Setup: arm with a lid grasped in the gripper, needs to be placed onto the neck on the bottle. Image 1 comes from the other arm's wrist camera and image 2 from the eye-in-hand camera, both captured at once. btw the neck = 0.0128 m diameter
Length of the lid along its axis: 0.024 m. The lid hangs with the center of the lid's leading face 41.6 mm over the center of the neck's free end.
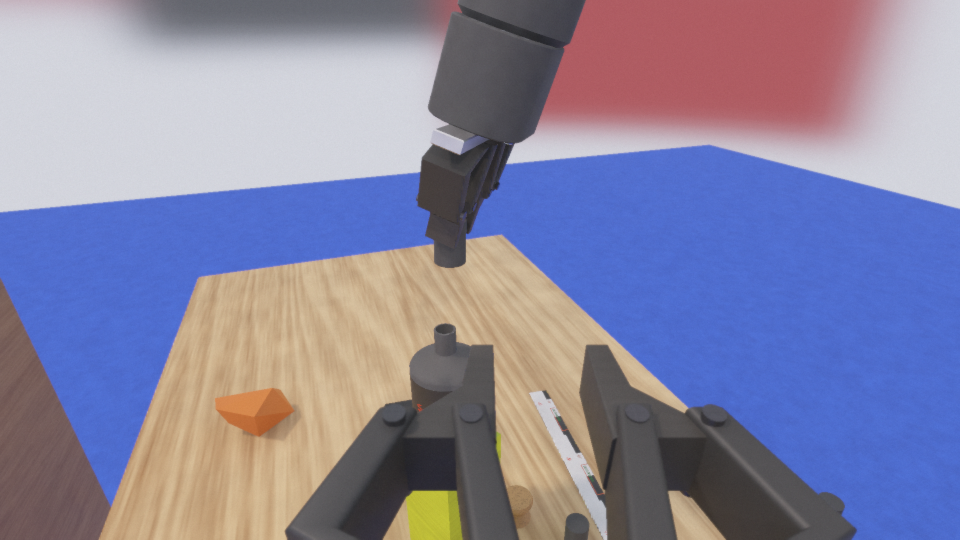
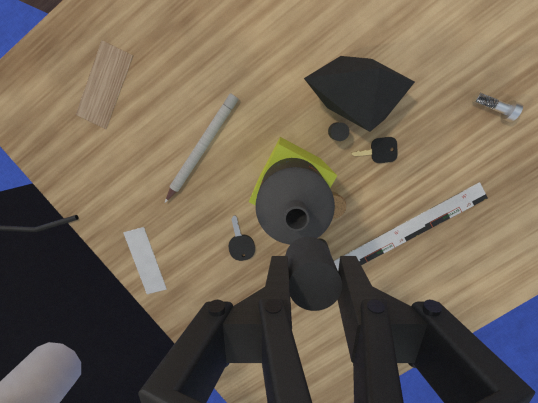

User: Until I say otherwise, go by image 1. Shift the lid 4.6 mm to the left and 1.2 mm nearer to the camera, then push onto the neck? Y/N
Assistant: Yes. It's already straight, so go ahead.
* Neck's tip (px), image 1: (444, 328)
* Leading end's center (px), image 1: (450, 261)
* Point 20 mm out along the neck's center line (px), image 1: (443, 298)
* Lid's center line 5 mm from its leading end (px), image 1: (450, 253)
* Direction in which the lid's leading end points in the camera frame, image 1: [-0.02, 0.91, 0.41]
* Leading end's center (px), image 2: (307, 257)
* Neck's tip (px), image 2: (296, 218)
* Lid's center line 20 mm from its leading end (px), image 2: (313, 281)
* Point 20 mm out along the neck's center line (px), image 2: (298, 231)
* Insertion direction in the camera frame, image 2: [0.04, -0.22, 0.98]
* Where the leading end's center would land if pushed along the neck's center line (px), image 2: (302, 226)
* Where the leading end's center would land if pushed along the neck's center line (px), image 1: (452, 327)
